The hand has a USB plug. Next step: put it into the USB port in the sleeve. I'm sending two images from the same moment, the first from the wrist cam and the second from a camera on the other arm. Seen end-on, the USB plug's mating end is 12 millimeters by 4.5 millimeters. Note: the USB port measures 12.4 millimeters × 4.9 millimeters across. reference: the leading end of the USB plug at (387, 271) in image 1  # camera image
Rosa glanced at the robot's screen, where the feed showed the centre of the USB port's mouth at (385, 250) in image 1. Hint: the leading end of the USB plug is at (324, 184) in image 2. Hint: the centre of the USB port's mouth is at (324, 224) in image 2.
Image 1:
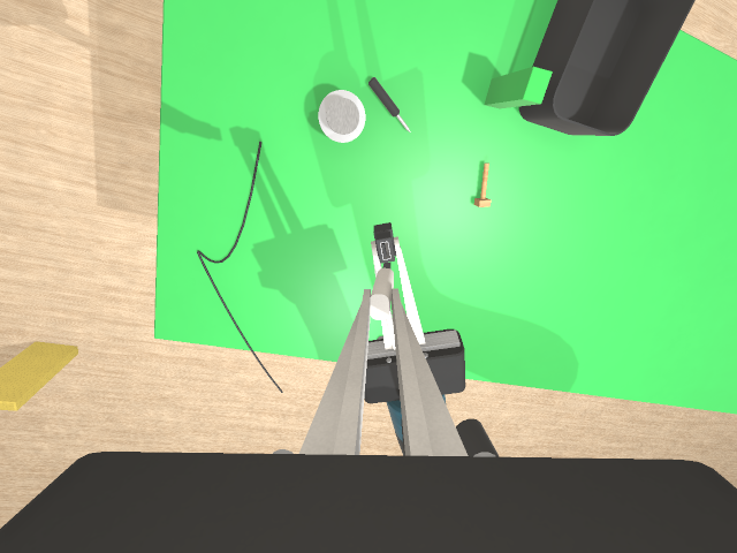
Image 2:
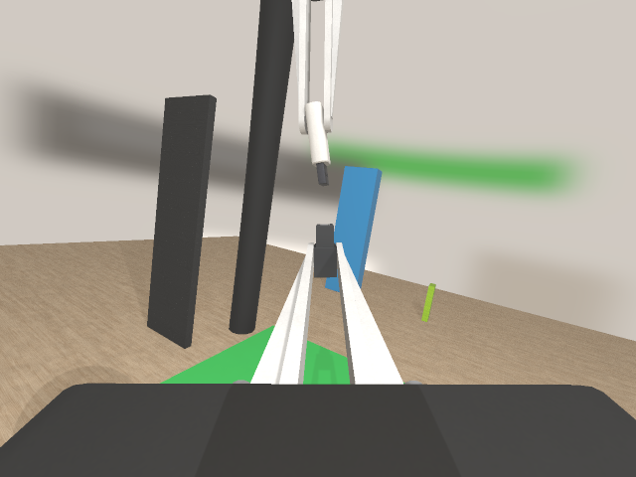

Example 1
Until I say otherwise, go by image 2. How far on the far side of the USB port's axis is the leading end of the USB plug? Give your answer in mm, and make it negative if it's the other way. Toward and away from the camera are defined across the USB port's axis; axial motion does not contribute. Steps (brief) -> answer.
Image 2: tip at (324, 184), USB port at (324, 224)
Image 1: tip at (387, 271), USB port at (385, 250)
Let g be the gap along the axis, d the offset away from image 2's camera, and s the offset to the right in image 2
s ≈ -0.2 mm
In image 2 it looks 23.8 mm out along the axis: 1.0 g + 0.05 d = 23.8
In image 1 it looks 13.0 mm out along the axis: 0.36 g - 0.93 d - 0.1 s = 13.0
Solving: g = 24.0 mm, d = -4.7 mm
Final answer: -4.7
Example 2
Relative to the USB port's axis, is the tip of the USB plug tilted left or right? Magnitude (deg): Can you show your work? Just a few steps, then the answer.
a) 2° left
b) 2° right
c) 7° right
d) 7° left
Tip at (324, 184)
30 mm back along its center line: (317, 134)
If it were straight, that would be at (323, 132)
The difference has a component of 5.9 px left
At about 1.69 px/mm, that's 5.9 / 1.69 = 3.5 mm
Its tail end leans asin(3.5 / 30) = 7° that way, so its tip points right
Final answer: c
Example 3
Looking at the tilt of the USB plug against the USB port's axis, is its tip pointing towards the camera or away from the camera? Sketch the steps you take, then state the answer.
If it were straight, the USB plug would be seen about 95° from end-on
It's seen about 97° from end-on
Its tail end leans 97 - 95 = 2° away from the camera, so its tip points towards the camera
Final answer: Towards
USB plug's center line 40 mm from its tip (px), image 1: (380, 302)
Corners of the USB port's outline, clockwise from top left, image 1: (380, 243), (387, 241), (390, 258), (383, 259)
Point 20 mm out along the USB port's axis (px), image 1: (386, 262)
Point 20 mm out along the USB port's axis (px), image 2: (324, 192)
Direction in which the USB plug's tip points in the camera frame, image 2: [0.13, 0.99, 0.06]
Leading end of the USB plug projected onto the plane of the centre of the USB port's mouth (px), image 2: (324, 225)
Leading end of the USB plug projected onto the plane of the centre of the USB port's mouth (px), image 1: (386, 257)
